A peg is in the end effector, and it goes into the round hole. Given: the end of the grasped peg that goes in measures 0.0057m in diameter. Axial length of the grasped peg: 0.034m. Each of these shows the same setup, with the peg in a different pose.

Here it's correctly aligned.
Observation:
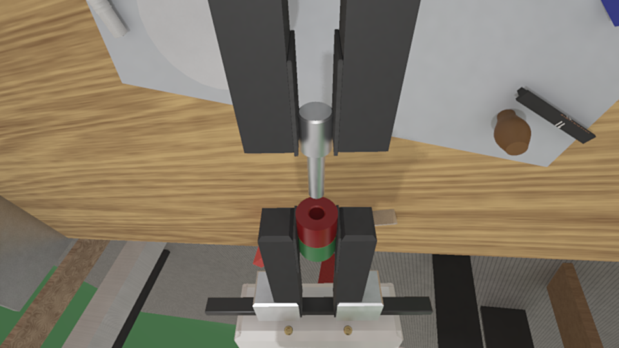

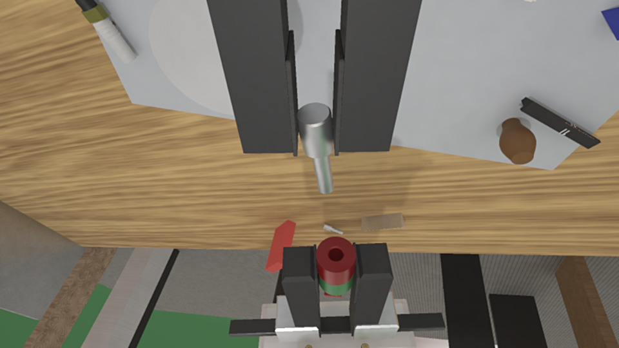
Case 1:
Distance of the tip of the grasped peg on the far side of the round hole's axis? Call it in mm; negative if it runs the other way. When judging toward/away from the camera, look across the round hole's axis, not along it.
+10

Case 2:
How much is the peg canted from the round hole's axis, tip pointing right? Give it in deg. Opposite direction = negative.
+5

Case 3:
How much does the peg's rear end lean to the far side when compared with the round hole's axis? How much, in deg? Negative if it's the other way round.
-3

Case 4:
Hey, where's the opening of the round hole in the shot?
(335, 253)

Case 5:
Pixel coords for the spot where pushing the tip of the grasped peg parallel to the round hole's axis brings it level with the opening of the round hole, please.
(327, 232)

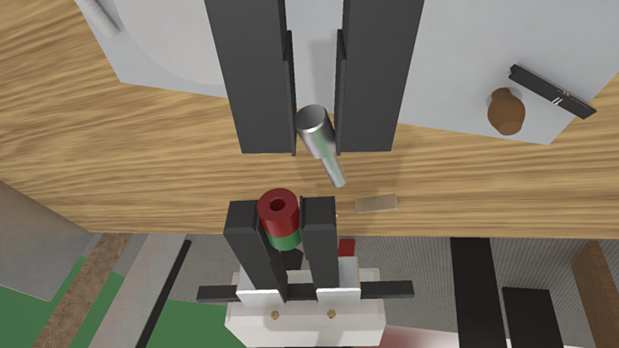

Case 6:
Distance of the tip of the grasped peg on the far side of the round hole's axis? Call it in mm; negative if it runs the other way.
-3

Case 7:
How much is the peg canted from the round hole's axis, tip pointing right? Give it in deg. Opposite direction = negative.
+14

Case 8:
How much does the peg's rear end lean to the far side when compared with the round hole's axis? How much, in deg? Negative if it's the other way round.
-6

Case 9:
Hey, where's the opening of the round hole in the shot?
(277, 204)

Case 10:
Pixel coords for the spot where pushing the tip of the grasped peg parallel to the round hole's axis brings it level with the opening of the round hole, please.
(339, 200)

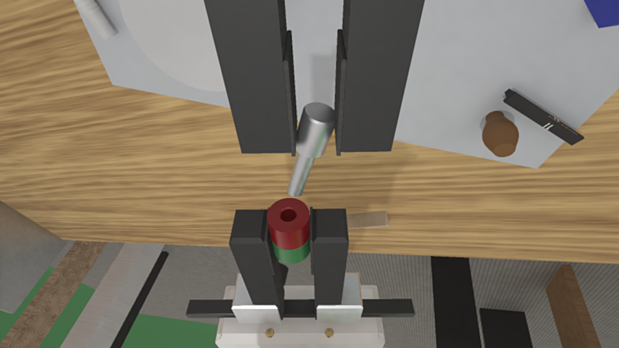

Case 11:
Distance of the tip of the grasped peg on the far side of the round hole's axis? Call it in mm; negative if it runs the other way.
+1

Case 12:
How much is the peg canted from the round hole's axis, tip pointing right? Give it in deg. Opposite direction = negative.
-15

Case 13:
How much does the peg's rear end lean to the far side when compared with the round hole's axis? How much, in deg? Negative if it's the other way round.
-3

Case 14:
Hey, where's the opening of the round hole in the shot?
(288, 214)

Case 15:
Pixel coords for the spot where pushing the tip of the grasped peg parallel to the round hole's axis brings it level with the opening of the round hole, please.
(296, 211)

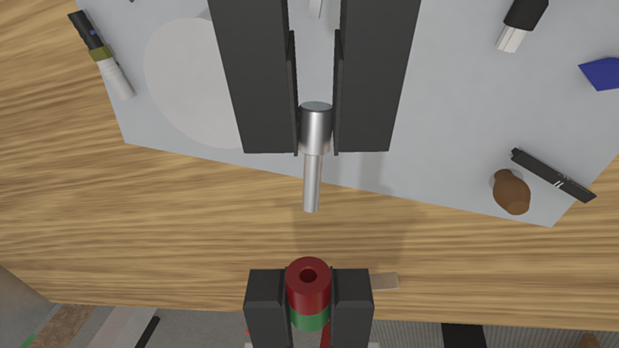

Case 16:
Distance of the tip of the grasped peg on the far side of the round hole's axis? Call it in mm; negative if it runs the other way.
+9

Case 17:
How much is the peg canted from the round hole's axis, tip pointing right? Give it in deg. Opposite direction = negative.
-4

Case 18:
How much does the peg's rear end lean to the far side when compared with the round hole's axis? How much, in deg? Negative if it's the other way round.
+7

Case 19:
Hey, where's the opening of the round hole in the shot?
(308, 274)

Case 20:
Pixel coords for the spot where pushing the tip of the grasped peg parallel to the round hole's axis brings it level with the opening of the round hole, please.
(311, 253)
